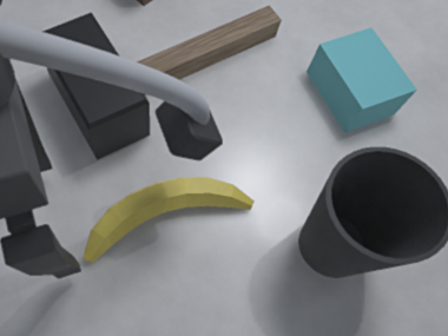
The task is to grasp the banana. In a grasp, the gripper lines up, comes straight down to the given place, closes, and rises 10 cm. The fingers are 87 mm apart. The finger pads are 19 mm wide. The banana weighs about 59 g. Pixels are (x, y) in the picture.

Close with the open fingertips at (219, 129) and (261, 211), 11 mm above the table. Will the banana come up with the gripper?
No
